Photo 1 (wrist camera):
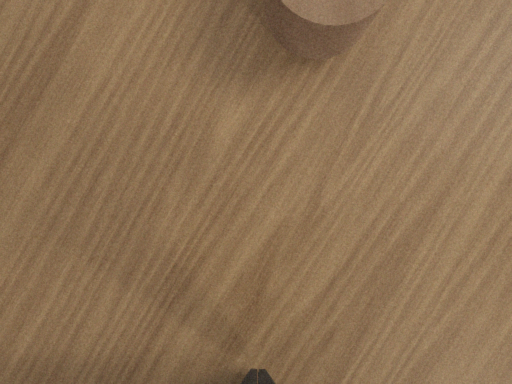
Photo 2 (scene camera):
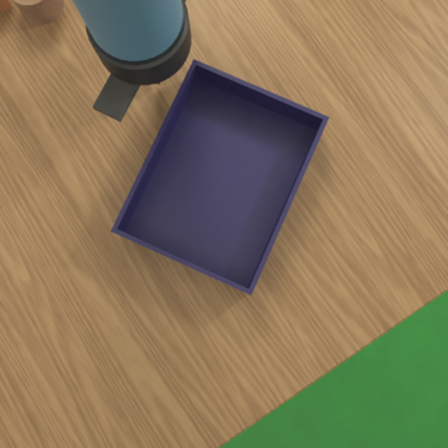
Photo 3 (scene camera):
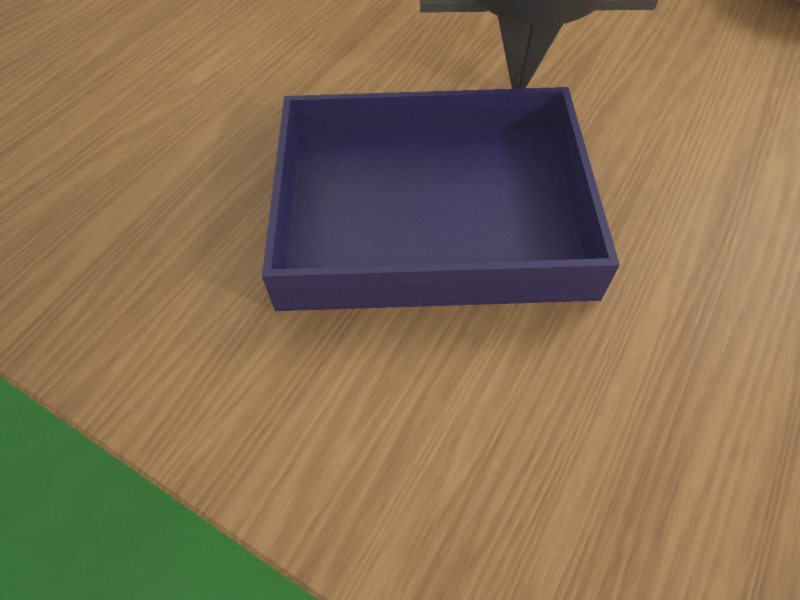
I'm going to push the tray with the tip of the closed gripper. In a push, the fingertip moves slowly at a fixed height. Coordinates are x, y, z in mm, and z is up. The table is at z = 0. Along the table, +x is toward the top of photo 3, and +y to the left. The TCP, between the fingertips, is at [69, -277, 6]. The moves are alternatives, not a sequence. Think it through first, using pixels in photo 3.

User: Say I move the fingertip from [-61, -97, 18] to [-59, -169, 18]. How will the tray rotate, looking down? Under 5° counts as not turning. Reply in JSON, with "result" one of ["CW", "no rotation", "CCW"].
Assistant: Center of mass: [431, 199]
Path: [194, 244] to [334, 240]
Looking along the push, its line passes 34 mm right of the center of mass.
Pushing on the right turns it counterclockwise.
Answer: {"result": "CCW"}

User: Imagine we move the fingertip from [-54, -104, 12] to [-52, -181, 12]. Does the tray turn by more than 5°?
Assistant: Center of mass: [431, 199]
Path: [212, 240] to [360, 235]
Looking along the push, its line passes 27 mm right of the center of mass.
Pushing on the right turns it counterclockwise.
Answer: Yes.

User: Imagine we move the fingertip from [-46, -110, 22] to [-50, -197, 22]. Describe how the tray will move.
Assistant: Center of mass: [431, 199]
Path: [221, 216] to [391, 220]
Looking along the push, its line passes 27 mm right of the center of mass.
Pushing on the right turns it counterclockwise.
Answer: It slides, and turns counterclockwise by about 15° (seen from above).

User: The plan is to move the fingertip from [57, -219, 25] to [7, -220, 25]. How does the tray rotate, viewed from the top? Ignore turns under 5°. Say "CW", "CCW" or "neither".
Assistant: Center of mass: [431, 199]
Path: [427, 80] to [432, 138]
Looking along the push, its line passes 2 mm left of the center of mass.
That leaves almost no lever to turn it.
Answer: neither

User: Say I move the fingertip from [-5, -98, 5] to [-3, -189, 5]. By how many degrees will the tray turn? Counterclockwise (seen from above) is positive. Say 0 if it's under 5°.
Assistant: Center of mass: [431, 199]
Path: [221, 181] to [379, 176]
Looking along the push, its line passes 22 mm left of the center of mass.
Pushing on the left turns it clockwise.
Answer: -11
